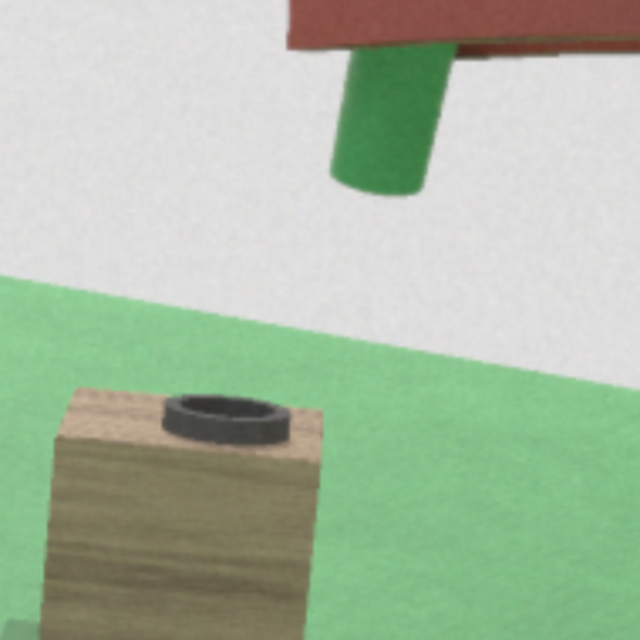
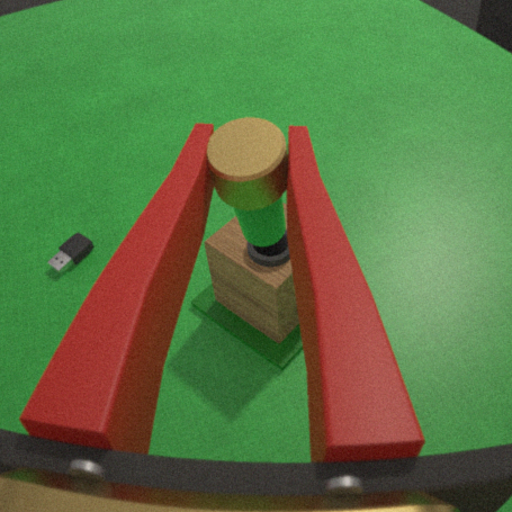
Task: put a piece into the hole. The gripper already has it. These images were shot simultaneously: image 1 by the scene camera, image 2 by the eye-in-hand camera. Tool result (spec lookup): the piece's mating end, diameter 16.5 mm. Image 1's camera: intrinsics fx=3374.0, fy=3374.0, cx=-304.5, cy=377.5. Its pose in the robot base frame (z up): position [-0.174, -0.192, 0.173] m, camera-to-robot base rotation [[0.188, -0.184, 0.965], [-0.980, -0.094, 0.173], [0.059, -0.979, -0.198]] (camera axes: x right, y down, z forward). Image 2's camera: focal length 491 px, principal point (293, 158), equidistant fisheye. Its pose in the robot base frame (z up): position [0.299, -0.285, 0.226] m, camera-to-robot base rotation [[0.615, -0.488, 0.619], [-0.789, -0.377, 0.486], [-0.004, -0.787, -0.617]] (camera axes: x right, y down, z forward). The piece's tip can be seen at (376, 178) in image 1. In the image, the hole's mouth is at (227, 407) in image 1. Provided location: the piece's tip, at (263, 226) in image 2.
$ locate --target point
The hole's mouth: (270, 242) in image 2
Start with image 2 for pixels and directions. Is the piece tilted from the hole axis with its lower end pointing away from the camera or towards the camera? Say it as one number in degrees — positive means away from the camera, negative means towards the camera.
13
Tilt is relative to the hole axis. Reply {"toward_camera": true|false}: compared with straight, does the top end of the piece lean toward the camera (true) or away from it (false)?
{"toward_camera": true}
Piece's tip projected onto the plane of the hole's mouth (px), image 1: (349, 449)
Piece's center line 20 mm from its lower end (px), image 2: (256, 195)
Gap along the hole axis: 45.6 mm
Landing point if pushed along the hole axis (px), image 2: (269, 302)
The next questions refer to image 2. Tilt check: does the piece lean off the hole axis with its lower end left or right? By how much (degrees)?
5 degrees right
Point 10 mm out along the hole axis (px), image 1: (232, 351)
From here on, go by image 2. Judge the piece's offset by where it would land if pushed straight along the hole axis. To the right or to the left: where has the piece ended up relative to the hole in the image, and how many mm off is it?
To the left, 2.3 mm
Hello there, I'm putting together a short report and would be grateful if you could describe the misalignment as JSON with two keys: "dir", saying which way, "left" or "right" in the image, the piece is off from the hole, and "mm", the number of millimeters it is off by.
{"dir": "left", "mm": 2.3}
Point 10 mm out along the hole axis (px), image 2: (269, 227)
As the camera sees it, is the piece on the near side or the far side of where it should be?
the near side
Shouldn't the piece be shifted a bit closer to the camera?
No
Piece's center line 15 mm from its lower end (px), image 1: (393, 92)
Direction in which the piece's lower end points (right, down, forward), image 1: [-0.10, 0.90, 0.43]
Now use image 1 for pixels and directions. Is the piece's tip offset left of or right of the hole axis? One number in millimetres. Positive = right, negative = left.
21.1
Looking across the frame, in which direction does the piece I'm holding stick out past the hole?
To the right.
